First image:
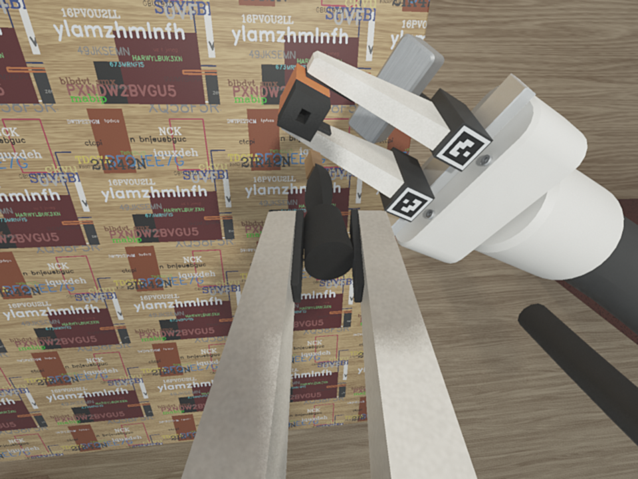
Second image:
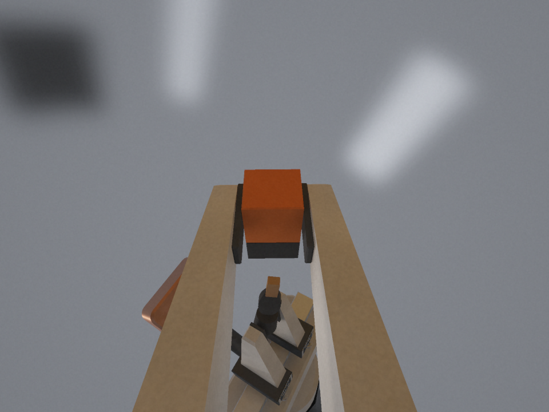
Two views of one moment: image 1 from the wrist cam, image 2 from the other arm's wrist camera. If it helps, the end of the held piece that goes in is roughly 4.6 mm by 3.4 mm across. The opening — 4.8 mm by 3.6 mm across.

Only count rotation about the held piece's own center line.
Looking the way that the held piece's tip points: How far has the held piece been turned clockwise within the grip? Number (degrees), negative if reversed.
27
